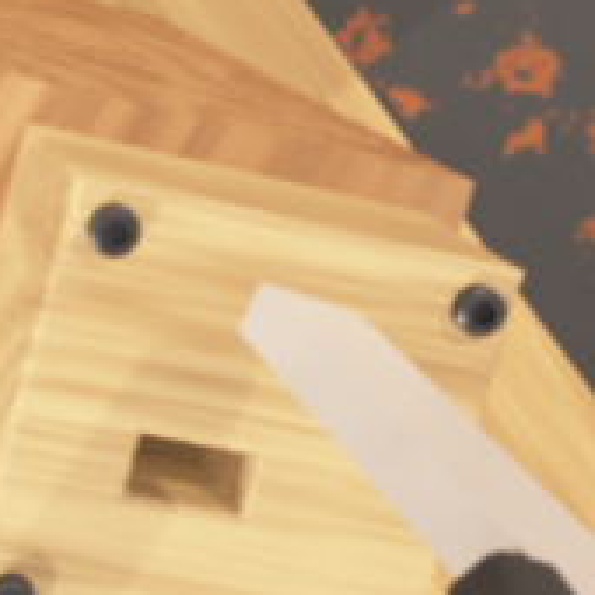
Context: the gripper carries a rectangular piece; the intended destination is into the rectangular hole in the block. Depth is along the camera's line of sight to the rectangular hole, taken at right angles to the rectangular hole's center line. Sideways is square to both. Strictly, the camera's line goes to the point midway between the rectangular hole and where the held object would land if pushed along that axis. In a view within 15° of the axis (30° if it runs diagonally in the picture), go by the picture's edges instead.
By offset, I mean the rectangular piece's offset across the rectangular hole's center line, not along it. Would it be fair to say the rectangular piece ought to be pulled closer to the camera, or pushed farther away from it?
pushed
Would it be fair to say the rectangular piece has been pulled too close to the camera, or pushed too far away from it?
pulled
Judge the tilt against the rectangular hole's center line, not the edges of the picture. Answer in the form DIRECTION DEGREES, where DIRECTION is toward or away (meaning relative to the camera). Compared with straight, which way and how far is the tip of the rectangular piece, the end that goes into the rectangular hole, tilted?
toward 7
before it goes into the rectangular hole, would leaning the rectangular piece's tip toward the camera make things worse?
yes
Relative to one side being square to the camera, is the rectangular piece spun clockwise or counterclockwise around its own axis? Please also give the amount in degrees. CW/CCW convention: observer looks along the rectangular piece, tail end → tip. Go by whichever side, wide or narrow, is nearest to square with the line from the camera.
Counterclockwise, 24 deg
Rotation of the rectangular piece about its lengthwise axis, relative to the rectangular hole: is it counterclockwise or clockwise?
Clockwise
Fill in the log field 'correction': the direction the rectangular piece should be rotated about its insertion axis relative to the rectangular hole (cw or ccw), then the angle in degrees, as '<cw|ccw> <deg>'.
ccw 7
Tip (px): (299, 322)
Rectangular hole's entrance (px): (193, 477)
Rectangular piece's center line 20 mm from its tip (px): (398, 424)
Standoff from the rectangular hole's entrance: 9 mm
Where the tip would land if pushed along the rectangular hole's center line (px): (263, 291)
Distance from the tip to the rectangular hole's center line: 24 mm
